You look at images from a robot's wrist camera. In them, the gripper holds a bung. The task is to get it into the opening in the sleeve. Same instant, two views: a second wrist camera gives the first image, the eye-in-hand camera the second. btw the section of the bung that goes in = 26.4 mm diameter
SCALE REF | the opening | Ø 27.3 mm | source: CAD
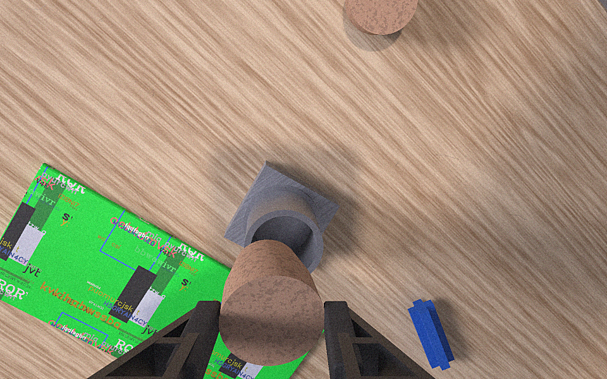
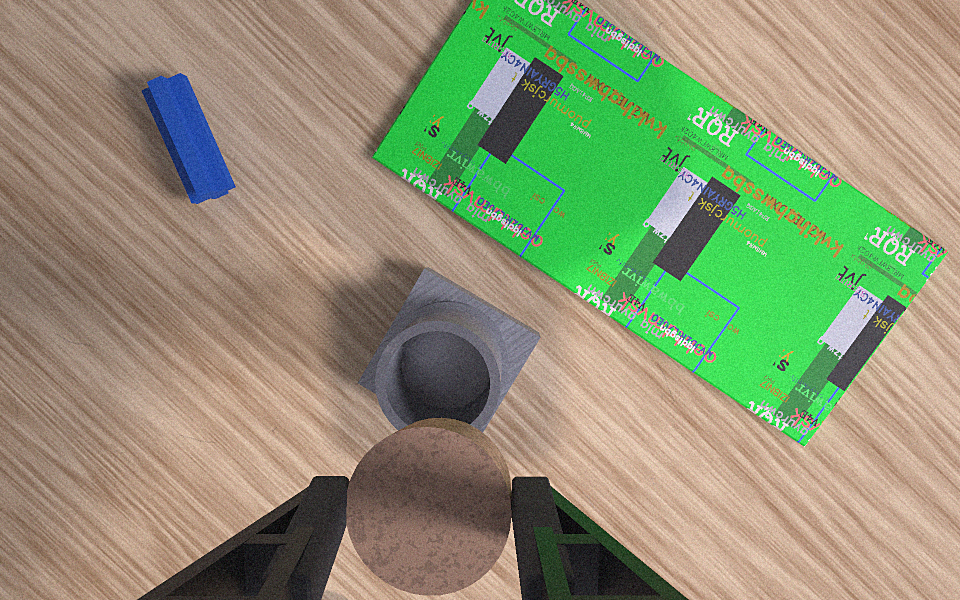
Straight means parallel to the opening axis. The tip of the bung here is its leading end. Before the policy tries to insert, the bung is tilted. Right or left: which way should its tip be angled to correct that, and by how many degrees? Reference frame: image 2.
Left, 4 degrees

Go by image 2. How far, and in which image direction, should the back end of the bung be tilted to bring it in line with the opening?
4° to the right

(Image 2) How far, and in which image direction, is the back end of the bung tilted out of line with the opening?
4° to the left

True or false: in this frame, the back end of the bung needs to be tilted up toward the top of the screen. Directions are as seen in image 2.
False

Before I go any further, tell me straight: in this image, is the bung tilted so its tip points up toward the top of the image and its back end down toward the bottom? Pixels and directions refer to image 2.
No

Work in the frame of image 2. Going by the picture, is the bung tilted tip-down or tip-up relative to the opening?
tip-down

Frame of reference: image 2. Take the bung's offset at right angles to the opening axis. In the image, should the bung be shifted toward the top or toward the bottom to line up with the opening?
Toward the top

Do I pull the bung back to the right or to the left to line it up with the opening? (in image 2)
left

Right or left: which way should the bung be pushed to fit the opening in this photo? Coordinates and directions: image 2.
It should be pushed to the left.

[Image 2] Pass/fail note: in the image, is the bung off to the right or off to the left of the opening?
Off to the right
